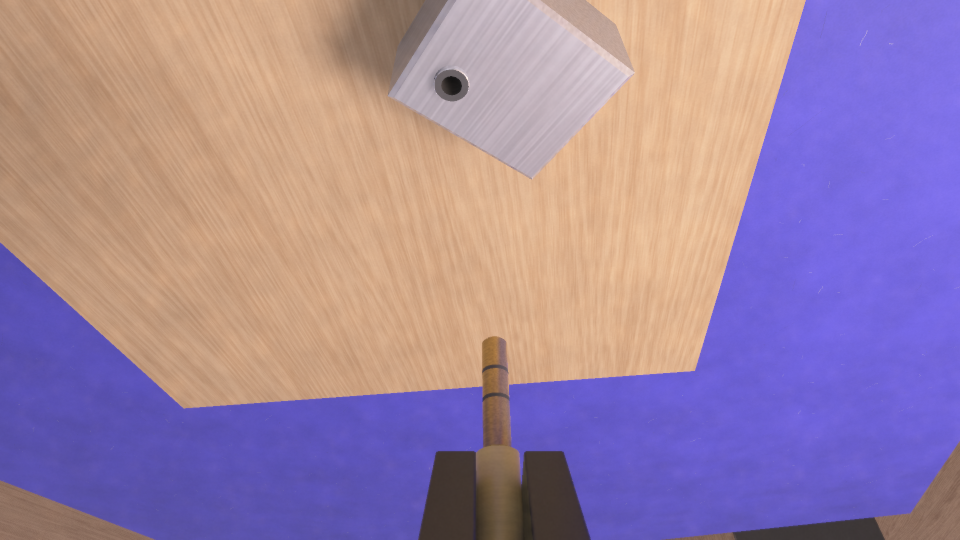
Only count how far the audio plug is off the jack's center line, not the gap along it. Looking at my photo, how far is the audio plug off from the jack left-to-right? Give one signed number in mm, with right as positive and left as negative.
+13 mm

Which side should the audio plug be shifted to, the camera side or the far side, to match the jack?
The camera side, 26 mm.

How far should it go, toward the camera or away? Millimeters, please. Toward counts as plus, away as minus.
+26 mm

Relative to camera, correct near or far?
Near
